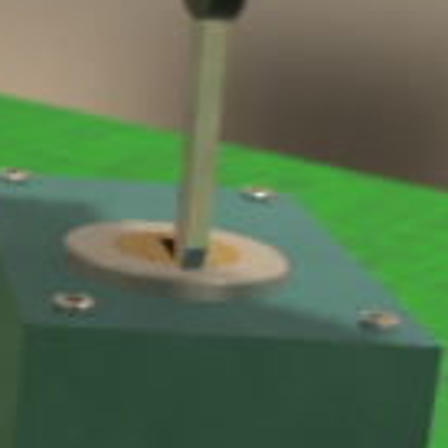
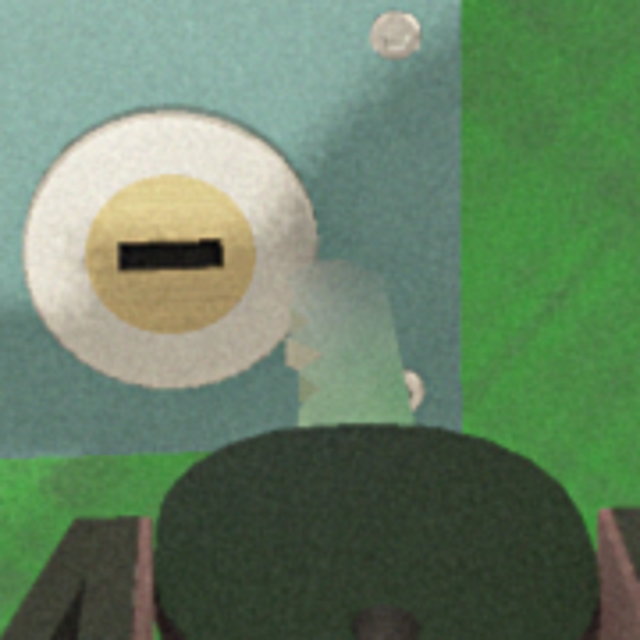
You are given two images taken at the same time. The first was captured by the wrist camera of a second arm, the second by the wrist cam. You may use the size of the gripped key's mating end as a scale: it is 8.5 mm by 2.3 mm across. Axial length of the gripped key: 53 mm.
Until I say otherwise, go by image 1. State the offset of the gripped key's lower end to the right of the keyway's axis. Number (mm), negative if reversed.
+1.4
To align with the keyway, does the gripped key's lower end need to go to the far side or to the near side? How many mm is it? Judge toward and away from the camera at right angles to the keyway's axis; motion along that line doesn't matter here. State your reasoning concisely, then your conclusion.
Image 1: leading end at (188, 266), keyway at (176, 248)
Image 2: leading end at (329, 273), keyway at (170, 255)
Let g be the gap along the axis, d the offset away from image 1's camera, and s the offset to the right in image 1
s ≈ 1.4 mm
In image 1 it looks -1.7 mm out along the axis: 0.97 g + 0.24 d = -1.7
In image 2 it looks 13.4 mm across the axis (right is positive): -0.99 d + 0.12 s = 13.4
Solving: g = 1.6 mm, d = -13.4 mm
Answer: Far side, 13.4 mm
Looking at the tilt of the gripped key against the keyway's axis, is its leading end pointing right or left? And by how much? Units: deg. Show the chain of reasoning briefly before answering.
Leading end at (188, 266)
20 mm back along its center line: (203, 77)
If it were straight, that would be at (210, 77)
The difference has a component of 6.9 px left
At about 9.79 px/mm, that's 6.9 / 9.79 = 0.7 mm
Its tail end leans asin(0.7 / 20) = 2° that way, so its leading end points right
Answer: Right, 2°
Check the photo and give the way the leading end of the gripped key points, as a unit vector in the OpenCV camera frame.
[-0.08, 0.96, 0.27]
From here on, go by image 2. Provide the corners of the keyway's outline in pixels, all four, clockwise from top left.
(116, 241), (222, 238), (223, 268), (118, 272)
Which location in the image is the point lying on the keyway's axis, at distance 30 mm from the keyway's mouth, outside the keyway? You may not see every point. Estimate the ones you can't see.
(159, 437)
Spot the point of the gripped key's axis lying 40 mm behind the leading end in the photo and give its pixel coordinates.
(373, 569)
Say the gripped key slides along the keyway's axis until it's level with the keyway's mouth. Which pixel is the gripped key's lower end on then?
(327, 265)
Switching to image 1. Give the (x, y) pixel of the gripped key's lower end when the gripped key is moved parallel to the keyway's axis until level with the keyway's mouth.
(186, 280)
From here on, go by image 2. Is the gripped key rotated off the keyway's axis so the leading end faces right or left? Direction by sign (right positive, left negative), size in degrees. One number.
0
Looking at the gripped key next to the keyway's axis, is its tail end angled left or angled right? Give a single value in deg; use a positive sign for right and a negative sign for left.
0
